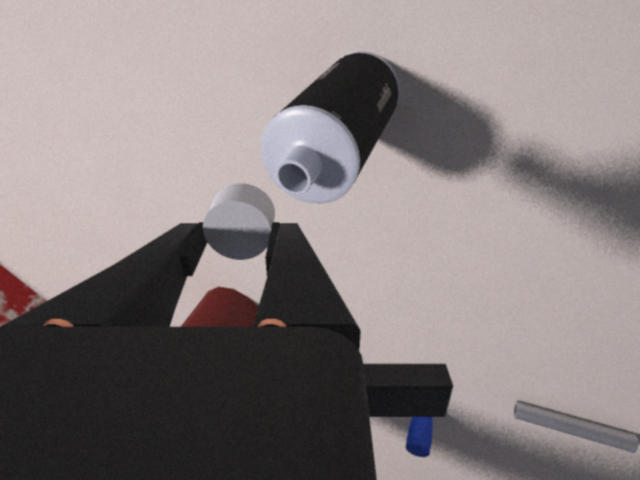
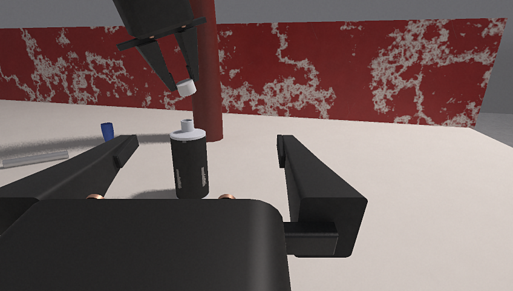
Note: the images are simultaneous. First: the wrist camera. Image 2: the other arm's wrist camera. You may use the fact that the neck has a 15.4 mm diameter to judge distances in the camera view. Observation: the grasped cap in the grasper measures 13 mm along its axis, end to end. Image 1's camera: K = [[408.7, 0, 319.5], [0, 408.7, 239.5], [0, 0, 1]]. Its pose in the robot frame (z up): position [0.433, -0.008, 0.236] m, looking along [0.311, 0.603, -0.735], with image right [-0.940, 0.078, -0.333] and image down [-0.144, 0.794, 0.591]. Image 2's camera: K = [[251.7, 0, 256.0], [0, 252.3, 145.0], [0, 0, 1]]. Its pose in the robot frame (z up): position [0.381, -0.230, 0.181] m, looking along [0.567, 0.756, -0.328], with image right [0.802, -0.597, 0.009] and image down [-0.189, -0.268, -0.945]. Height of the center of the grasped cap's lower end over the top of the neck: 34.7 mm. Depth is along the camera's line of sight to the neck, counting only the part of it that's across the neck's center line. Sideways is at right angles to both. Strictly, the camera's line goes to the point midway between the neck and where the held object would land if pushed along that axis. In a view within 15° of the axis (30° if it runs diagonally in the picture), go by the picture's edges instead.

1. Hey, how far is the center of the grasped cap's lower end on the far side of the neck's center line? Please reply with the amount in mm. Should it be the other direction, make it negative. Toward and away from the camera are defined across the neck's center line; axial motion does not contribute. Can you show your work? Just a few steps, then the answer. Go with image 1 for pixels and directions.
Image 1: leading end at (244, 211), neck at (292, 178)
Image 2: leading end at (188, 92), neck at (186, 120)
Let g be the gap along the axis, d the offset away from image 1's camera, and s the offset to the right in image 1
s ≈ -5.6 mm
In image 1 it looks 18.5 mm out along the axis: 0.61 g + 0.79 d + 0.02 s = 18.5
In image 2 it looks 32.7 mm out along the axis: 0.97 g + 0.21 d + 0.08 s = 32.7
Solving: g = 34.9 mm, d = -3.4 mm
Answer: -3.4
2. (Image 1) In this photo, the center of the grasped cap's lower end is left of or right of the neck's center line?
Left
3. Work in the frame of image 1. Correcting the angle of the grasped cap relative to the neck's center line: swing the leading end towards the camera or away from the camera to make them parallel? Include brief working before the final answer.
If it were straight, the grasped cap would be seen about 46° from end-on
It's seen about 29° from end-on
Its tail end leans 46 - 29 = 17° towards the camera, so its leading end points away from the camera
Answer: Towards
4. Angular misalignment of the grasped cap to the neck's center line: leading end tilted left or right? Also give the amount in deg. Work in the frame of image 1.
Left, 11°
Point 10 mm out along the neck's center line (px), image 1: (282, 190)
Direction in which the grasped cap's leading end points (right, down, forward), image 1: [0.00, -0.52, 0.86]
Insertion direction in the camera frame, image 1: [0.33, -0.59, 0.73]
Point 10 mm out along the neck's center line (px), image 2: (186, 112)
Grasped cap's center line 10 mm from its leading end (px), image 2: (185, 84)
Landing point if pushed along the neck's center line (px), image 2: (190, 121)
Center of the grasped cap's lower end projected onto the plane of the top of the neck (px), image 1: (286, 163)
